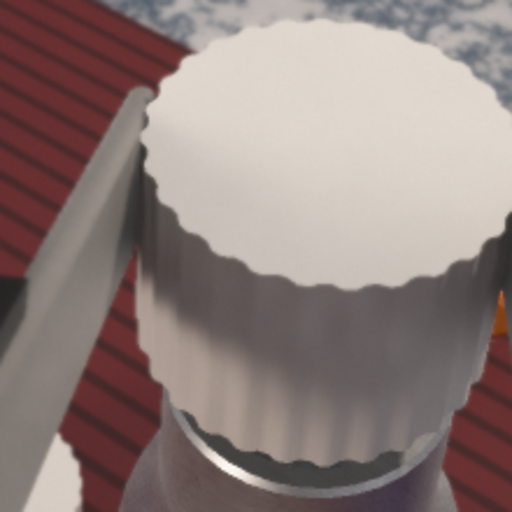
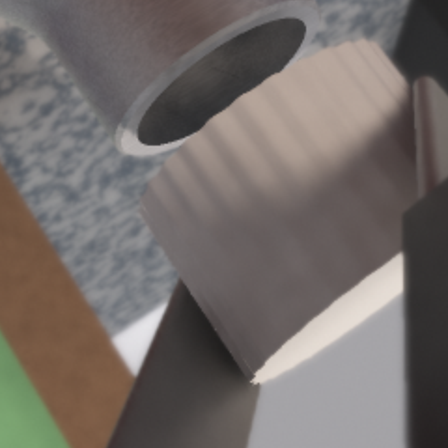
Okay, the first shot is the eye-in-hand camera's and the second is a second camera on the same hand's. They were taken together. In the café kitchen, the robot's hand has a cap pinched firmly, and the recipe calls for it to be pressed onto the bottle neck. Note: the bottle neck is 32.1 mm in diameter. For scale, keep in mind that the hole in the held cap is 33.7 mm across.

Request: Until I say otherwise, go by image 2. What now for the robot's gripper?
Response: It's lined up and straight, so guide it straight on.
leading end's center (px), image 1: [313, 313]
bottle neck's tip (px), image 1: [311, 364]
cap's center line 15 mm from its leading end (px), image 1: [325, 212]
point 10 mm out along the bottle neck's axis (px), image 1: [319, 302]
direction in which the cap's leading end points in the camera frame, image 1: [-0.09, 0.82, 0.57]
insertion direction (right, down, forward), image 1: [-0.09, 0.82, 0.57]
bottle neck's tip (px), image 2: [223, 83]
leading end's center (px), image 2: [262, 132]
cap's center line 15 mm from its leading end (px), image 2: [330, 227]
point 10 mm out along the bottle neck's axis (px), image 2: [266, 143]
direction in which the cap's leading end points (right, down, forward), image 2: [-0.58, -0.76, 0.30]
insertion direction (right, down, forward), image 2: [-0.58, -0.76, 0.30]
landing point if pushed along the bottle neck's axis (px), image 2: [225, 80]
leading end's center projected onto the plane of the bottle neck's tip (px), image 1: [306, 366]
